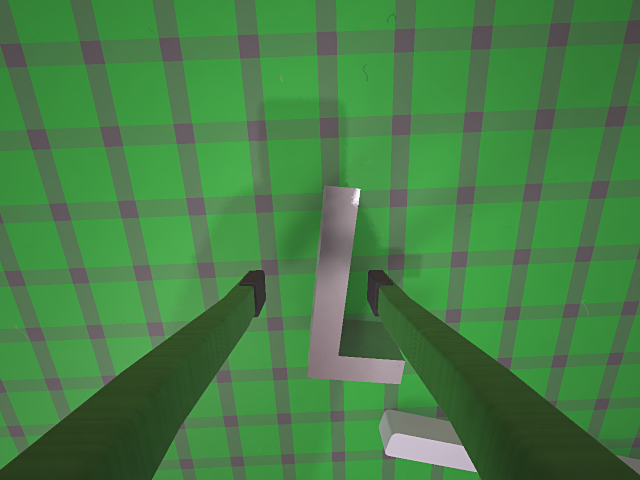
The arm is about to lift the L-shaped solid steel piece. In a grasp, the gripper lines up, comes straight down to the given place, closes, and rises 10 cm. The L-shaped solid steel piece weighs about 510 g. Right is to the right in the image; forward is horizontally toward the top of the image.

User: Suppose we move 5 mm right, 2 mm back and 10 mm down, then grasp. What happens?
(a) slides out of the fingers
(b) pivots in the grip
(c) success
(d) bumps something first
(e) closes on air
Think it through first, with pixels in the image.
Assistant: Open fingertips: (278, 281) and (372, 281)
Their height above the table: 9 mm
Way in: clear.
The fingers overlap it by 25 mm from their tips.
Width at the pads: 15 mm
Once gripped, the pads press on it head-on.
Weight: about 510 g
Center of mass: (338, 297), 8 mm horizontally from the middle of where it's gripped
The pads can hold that.
Answer: c
